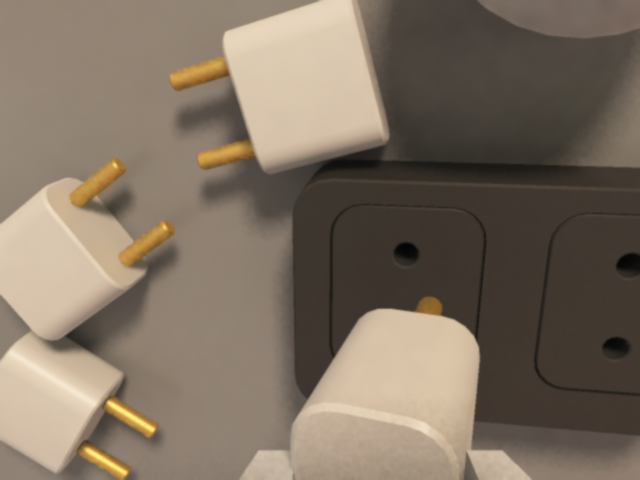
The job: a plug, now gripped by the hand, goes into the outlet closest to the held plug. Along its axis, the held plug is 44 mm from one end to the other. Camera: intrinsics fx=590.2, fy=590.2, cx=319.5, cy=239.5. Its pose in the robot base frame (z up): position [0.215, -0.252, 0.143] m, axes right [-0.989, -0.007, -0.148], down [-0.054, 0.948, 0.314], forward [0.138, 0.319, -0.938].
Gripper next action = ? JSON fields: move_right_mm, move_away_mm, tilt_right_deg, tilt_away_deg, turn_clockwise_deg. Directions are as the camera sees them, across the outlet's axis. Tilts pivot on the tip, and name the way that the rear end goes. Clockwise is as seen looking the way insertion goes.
{"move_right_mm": -4.6, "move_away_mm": -2.5, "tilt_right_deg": 10, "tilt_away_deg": 1, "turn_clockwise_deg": 0}

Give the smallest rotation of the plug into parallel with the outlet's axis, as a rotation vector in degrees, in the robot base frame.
[0, -10, 0]

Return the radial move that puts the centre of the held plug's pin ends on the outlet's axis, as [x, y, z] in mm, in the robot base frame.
[4.8, -2.2, 0.0]

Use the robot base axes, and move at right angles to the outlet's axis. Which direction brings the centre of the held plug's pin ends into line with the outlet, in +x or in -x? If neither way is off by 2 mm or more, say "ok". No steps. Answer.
+x

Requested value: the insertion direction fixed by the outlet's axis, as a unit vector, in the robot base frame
[0.00, 0.00, -1.00]

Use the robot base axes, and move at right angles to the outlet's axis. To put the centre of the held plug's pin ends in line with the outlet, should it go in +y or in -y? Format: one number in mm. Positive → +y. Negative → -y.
-2.2

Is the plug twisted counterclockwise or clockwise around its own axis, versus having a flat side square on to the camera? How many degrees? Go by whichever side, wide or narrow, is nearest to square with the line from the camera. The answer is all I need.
counterclockwise, 13.1 degrees
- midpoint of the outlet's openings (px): (403, 295)
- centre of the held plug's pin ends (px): (427, 353)
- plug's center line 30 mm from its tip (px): (393, 453)
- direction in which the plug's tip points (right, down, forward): [0.32, -0.30, 0.90]
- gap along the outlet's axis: 20.8 mm
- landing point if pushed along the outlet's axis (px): (425, 306)
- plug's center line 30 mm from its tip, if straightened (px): (432, 459)
